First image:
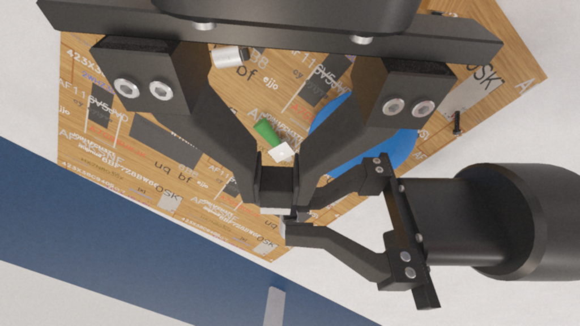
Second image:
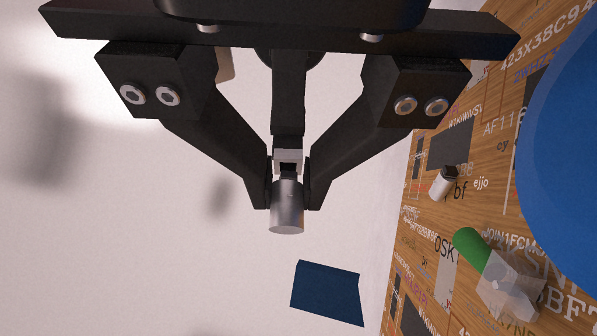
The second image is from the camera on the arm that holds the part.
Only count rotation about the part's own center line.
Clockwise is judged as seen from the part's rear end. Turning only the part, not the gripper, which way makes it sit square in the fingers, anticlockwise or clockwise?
Anticlockwise
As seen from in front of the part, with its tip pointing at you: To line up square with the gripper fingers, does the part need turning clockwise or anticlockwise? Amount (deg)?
10 degrees clockwise
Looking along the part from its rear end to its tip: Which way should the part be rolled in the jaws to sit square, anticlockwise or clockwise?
Anticlockwise
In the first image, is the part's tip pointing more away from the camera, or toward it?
Toward
